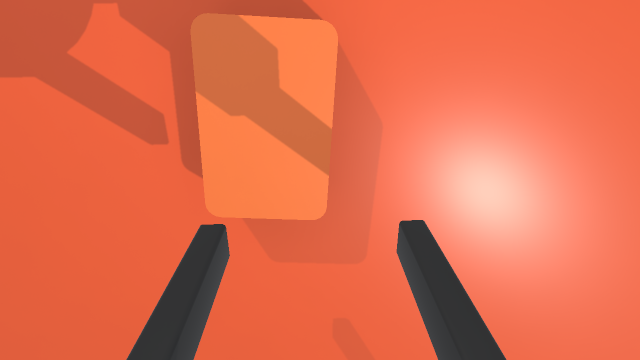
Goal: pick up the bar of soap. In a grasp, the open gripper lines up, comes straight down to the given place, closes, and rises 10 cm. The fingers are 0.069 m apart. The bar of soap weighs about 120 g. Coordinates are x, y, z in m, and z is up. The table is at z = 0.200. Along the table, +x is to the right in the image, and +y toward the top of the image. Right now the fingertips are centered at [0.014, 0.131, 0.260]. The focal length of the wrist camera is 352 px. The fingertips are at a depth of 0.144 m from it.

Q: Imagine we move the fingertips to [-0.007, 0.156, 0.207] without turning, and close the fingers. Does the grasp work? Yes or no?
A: Yes
